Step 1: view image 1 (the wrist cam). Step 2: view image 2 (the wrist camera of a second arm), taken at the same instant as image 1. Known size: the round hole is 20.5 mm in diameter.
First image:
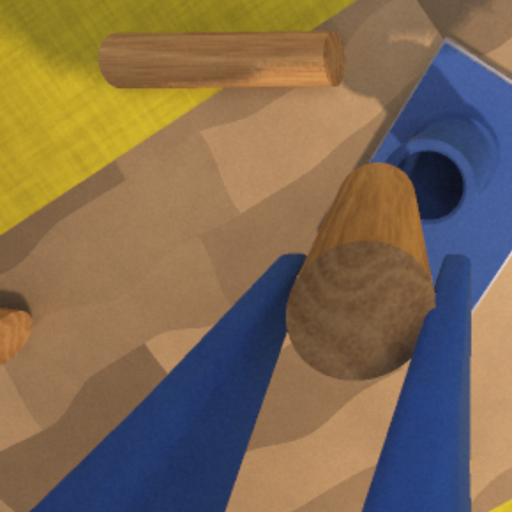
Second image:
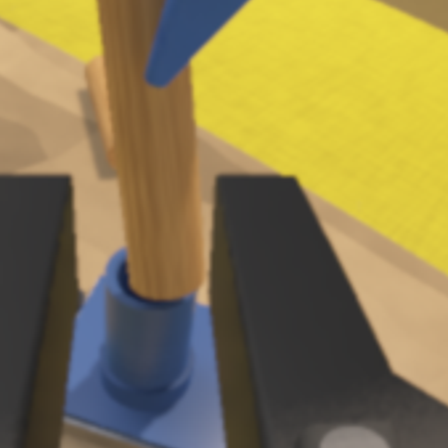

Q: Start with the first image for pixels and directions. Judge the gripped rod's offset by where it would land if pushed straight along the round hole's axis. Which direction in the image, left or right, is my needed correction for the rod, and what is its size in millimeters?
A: Right, 11.3 mm
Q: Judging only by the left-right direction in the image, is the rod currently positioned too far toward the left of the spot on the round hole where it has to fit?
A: Yes
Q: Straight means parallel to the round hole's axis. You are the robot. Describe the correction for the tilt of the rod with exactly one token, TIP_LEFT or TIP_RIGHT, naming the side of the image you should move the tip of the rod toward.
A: TIP_RIGHT
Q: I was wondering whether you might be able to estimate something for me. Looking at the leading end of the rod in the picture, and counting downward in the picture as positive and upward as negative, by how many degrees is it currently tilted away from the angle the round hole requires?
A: +4°
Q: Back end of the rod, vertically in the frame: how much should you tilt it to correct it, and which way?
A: 4°, down
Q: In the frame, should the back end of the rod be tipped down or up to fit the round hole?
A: down
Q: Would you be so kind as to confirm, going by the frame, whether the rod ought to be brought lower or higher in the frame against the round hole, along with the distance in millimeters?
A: Higher, 1.2 mm
